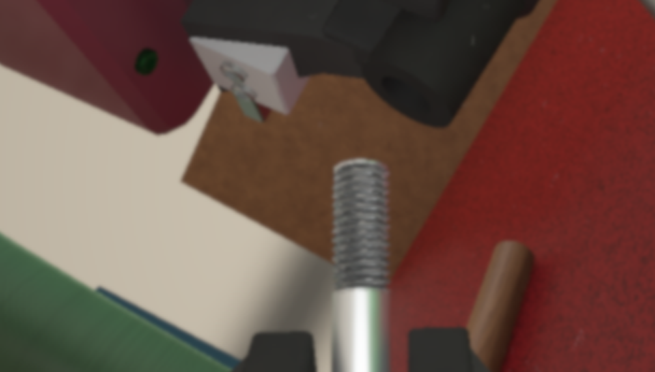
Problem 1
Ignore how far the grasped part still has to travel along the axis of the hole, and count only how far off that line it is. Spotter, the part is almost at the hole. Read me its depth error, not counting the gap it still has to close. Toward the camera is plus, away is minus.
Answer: +1.8 mm

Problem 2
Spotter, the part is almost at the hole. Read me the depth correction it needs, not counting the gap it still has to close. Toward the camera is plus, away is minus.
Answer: -1.8 mm

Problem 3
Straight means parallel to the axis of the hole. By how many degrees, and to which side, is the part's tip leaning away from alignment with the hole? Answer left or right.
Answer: 31 degrees, left
